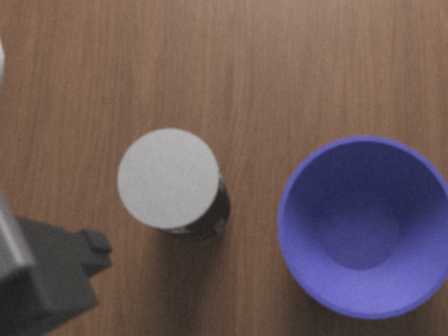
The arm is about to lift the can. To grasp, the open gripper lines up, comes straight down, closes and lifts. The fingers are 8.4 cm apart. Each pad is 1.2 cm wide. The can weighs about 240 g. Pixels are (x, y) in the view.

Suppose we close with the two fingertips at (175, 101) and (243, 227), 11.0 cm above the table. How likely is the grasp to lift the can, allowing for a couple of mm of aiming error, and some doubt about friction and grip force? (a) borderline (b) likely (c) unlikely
a
